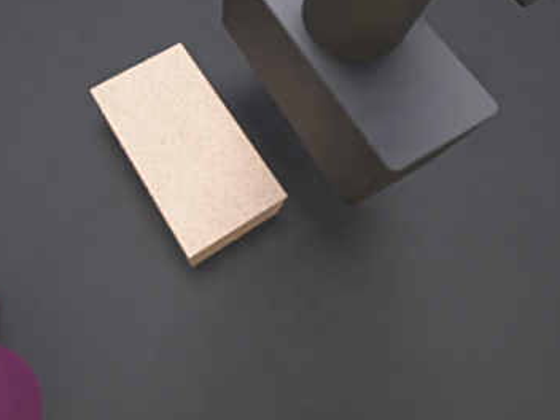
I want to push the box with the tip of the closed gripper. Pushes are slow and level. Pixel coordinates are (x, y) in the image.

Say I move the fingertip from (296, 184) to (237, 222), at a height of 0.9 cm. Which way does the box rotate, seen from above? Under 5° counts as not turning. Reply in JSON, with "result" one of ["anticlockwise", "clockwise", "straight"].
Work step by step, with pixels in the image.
In the image, it goes mostly left.
The center of mass is at (185, 153). Projected to the push's height, it's at (186, 159).
The push's line passes below the center of mass.
Pushing left, below the center of mass, turns it clockwise.
Answer: {"result": "clockwise"}
